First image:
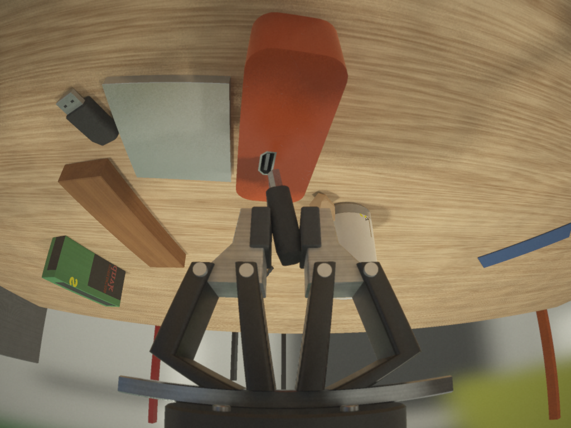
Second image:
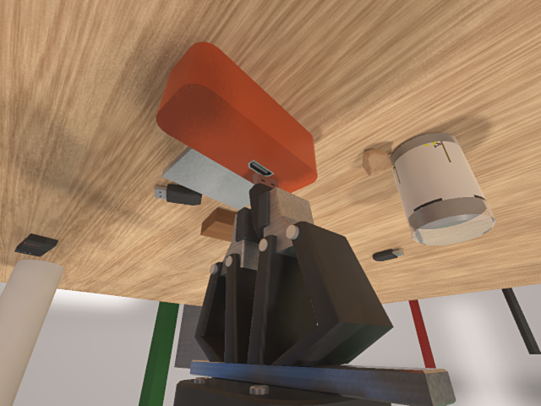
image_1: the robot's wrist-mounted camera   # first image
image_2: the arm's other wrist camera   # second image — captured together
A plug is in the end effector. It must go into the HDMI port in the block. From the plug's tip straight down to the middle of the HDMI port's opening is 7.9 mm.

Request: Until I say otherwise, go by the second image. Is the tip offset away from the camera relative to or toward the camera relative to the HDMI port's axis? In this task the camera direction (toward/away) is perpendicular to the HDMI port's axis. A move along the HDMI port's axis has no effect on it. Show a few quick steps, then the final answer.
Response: The second image: tip at (264, 179), HDMI port at (260, 169)
The first image: tip at (273, 179), HDMI port at (266, 163)
Let g be the gap along the axis, d the offset away from the second image's camera, and s the offset to the right in the second image
s ≈ 2.3 mm
In the second image it looks 5.0 mm out along the axis: 0.79 g + 0.61 d - 0.01 s = 5.0
In the first image it looks 3.1 mm across the axis (right is positive): -0.76 d + 0.65 s = 3.1
Solving: g = 8.0 mm, d = -2.1 mm
So: toward
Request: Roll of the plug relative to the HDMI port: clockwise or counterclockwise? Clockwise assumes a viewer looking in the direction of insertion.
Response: counterclockwise
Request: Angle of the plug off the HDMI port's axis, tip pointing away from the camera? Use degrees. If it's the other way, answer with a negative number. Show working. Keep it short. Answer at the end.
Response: If it were straight, the plug would be seen about 55° from end-on
It's seen about 47° from end-on
Its rear end leans 55 - 47 = 8° toward the camera, so its tip points away from the camera
So: 8
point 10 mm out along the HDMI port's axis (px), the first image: (265, 182)
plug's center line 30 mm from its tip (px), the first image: (288, 245)
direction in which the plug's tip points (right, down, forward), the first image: [-0.20, -0.86, 0.47]
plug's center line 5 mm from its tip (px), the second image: (265, 186)
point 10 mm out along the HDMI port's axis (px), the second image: (259, 184)
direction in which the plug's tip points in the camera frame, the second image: [-0.14, -0.78, 0.61]
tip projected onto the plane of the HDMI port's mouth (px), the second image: (264, 167)
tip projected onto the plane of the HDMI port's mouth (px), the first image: (274, 164)
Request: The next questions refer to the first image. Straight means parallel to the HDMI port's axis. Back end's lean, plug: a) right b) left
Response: a
